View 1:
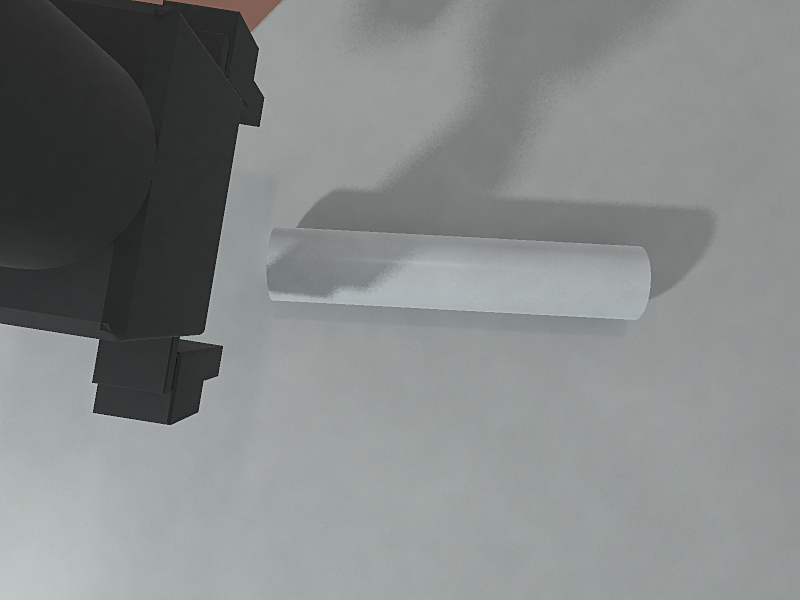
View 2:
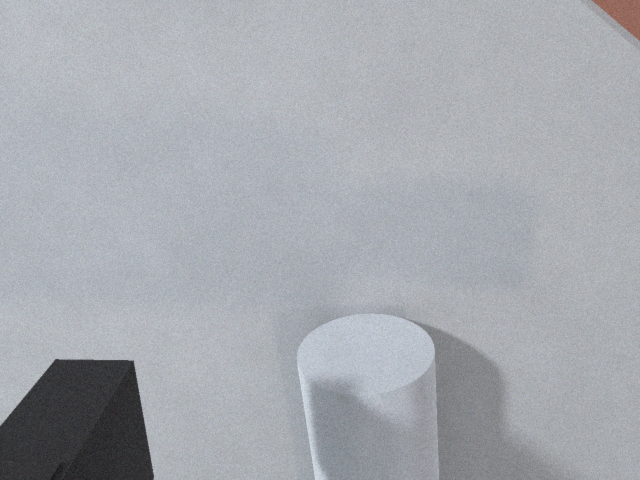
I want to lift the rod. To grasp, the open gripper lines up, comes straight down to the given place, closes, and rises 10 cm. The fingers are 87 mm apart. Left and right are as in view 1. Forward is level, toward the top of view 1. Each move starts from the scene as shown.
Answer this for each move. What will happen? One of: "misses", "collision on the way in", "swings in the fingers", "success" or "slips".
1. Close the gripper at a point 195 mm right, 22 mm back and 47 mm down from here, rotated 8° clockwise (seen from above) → slips
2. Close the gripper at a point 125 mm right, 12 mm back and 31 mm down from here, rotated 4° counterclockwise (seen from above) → slips
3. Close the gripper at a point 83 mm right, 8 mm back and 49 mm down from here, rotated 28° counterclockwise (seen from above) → success
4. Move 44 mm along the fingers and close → misses
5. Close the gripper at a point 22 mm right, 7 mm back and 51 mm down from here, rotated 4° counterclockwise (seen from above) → success
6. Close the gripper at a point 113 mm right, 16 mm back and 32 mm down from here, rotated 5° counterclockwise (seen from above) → slips
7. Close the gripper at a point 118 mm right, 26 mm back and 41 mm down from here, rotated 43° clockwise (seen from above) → collision on the way in
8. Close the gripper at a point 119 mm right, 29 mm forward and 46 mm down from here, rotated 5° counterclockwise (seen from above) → collision on the way in
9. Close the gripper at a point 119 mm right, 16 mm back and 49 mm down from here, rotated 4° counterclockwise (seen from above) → success
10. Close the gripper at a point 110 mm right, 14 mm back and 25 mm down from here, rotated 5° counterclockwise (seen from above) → misses
